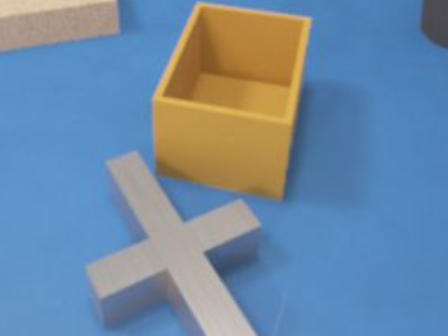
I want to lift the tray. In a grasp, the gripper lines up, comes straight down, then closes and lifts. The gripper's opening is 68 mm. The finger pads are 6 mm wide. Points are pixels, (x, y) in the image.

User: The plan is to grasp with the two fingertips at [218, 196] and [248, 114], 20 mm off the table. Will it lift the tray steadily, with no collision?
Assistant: Yes.
